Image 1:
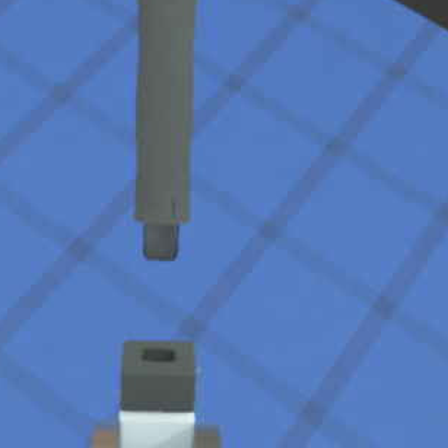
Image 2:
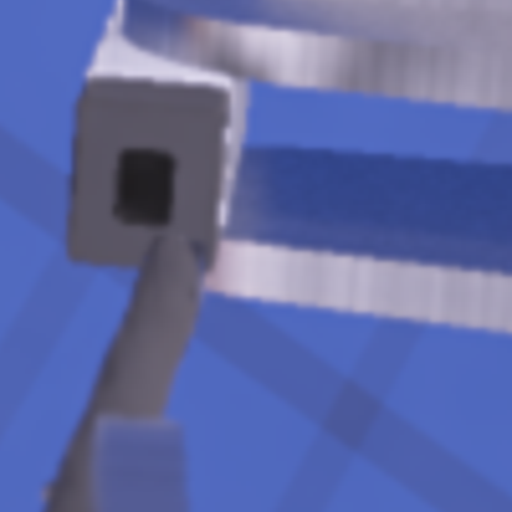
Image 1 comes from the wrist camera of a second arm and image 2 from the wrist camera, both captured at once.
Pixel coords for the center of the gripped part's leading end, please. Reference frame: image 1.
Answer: (160, 257)
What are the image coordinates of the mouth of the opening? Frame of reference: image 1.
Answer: (158, 355)
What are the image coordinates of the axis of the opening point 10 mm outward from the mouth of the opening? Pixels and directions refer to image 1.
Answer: (161, 284)
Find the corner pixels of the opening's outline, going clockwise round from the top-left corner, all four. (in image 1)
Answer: (142, 348), (176, 349), (176, 362), (141, 361)
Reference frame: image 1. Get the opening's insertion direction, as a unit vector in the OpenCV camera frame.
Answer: [-0.04, 0.95, 0.31]
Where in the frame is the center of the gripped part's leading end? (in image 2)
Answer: (176, 273)
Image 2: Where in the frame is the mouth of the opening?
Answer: (144, 187)
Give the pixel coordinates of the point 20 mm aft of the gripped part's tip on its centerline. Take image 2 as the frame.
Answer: (128, 401)
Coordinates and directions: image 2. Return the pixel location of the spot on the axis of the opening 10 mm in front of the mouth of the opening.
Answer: (128, 238)
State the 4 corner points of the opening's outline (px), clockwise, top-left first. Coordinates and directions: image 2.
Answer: (117, 146), (176, 151), (171, 228), (112, 223)
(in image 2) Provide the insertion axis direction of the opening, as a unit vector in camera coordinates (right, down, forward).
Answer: [0.08, -0.07, 0.99]
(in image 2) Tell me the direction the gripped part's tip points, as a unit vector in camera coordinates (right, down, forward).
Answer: [0.12, -0.07, 0.99]
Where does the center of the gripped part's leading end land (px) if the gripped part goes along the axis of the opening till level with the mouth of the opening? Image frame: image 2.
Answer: (196, 194)
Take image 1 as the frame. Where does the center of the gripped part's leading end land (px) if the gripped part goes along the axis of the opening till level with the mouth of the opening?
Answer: (157, 366)
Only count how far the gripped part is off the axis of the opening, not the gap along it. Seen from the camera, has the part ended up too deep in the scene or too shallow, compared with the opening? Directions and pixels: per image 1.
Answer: Too shallow
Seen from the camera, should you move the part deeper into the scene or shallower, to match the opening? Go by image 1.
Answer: Deeper
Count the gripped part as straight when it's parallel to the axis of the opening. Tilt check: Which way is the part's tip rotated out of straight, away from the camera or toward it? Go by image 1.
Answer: The tip is rotated 2° toward the camera.
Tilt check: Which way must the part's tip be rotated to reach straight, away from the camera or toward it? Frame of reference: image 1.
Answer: The tip must be rotated 2° away from the camera.
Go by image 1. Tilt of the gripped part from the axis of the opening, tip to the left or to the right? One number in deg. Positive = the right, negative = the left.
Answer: 0
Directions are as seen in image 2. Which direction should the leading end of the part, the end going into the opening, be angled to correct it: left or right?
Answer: left
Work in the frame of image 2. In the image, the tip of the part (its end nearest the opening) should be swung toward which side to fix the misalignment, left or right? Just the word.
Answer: left
